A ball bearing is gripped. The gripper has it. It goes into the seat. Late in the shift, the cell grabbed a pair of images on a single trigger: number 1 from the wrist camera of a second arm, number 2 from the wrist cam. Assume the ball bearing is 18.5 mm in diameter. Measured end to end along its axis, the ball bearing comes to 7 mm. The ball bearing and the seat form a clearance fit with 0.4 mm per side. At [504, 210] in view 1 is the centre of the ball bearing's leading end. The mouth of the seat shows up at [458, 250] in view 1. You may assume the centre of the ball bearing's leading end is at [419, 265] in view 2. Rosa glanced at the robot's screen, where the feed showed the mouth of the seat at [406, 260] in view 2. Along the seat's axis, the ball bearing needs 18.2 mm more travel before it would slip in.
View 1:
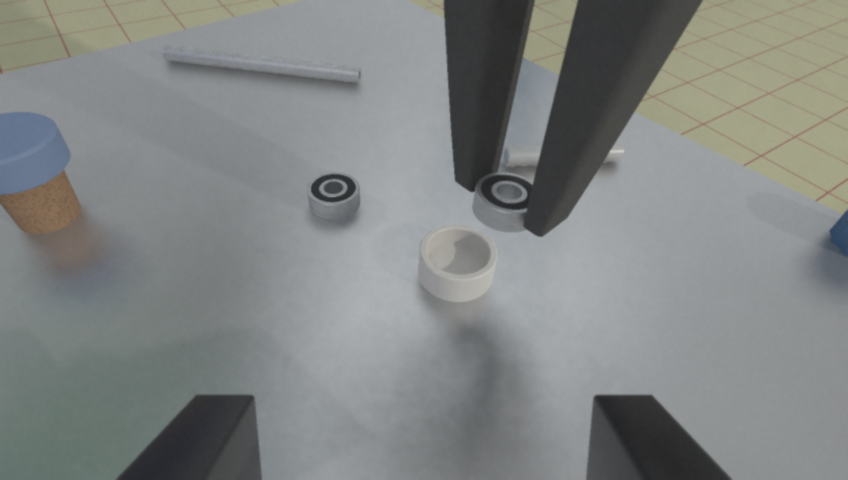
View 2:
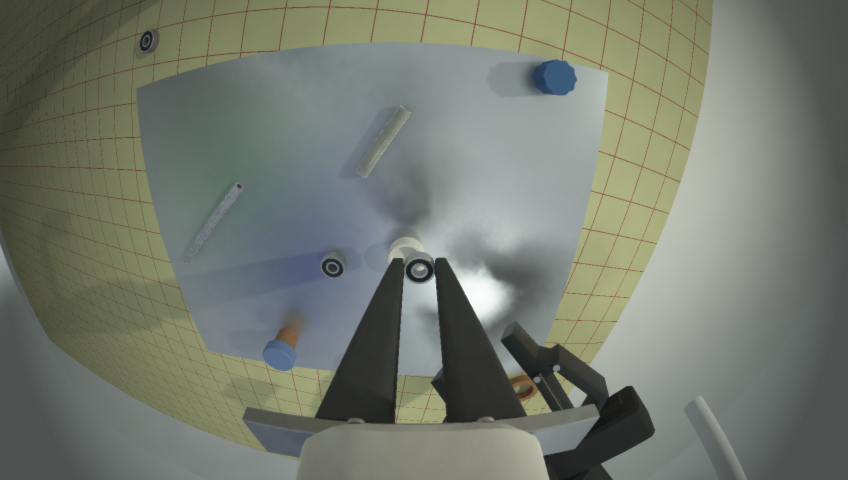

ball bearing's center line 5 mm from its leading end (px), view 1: [508, 196]
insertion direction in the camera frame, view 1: [-0.05, 0.71, 0.71]
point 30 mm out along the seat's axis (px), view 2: [404, 286]
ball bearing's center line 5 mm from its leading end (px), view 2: [419, 269]
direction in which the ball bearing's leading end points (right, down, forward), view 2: [-0.01, -0.40, 0.91]
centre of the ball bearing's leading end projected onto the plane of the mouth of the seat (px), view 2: [419, 250]
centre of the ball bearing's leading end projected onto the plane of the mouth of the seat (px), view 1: [495, 254]
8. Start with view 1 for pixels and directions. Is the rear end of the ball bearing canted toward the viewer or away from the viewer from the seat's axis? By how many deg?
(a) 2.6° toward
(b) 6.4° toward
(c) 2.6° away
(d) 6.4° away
c
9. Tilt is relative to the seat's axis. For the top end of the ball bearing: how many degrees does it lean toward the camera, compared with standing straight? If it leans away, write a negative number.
-2.6°
